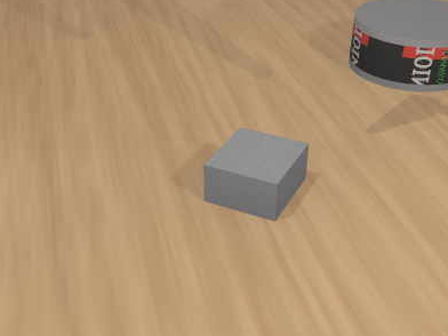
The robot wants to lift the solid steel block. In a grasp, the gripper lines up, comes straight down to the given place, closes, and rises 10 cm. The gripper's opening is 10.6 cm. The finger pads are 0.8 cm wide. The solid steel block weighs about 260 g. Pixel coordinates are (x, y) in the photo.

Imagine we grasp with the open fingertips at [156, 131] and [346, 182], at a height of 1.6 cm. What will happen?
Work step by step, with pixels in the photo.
Way in: clear.
The fingers overlap it by 0.5 cm from their tips.
Width at the pads: 3.7 cm
Once gripped, the pads press on it head-on.
Weight: about 260 g
Center of mass: [256, 172], 0.3 cm horizontally from the middle of where it's gripped
The pads can hold that.
Answer: It's held firmly, and lifts cleanly.
